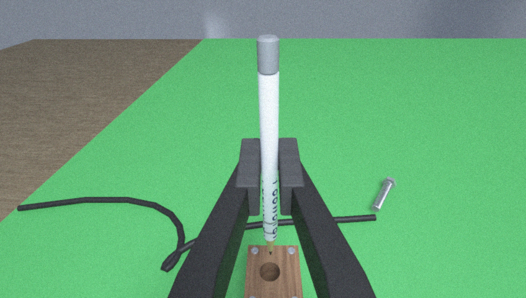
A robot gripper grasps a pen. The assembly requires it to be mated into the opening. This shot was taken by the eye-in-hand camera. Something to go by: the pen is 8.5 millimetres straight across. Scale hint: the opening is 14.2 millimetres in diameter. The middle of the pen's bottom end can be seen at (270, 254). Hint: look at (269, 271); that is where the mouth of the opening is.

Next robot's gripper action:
It's lined up and straight, so push it straight in.
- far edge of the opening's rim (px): (269, 262)
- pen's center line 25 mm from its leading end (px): (270, 229)
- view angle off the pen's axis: 33 degrees
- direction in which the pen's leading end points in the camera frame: [0.02, 0.82, 0.57]
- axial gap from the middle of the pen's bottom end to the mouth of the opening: 17.7 mm
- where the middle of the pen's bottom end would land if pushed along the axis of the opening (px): (270, 269)
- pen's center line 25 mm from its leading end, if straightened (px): (270, 229)
